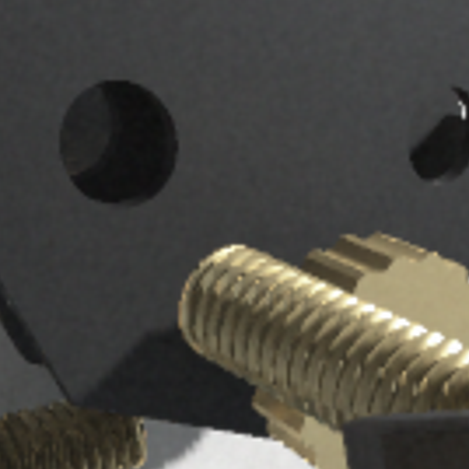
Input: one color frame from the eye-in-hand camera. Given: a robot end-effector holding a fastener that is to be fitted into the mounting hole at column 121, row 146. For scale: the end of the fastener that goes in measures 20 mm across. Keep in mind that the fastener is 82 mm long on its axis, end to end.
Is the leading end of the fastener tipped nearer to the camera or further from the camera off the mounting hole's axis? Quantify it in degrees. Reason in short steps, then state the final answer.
If it were straight, the fastener would be seen about 34° from end-on
It's seen about 45° from end-on
Its tail end leans 45 - 34 = 11° further from the camera, so its leading end points nearer to the camera
So: nearer, 11 degrees

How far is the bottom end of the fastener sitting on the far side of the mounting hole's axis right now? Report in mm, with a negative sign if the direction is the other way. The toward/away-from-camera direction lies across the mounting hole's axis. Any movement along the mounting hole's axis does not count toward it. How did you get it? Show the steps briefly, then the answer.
Leading end at (224, 300), mounting hole at (121, 146)
Gap along the axis ≈ 27.1 mm
Pushed straight in, it lands at (152, 259)
Its miss has a component of 74.8 px further from the camera
Scale that way ≈ 5.27 px/mm
Offset = 74.8 / 5.27 = 14.2 mm
So: 14.2

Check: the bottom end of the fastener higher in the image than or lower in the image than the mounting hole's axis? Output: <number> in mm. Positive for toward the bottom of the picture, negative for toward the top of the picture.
15.9
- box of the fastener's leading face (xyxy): [180, 248, 265, 350]
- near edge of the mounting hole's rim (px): (64, 115)
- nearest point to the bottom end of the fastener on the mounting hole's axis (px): (194, 175)
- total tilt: 12 degrees
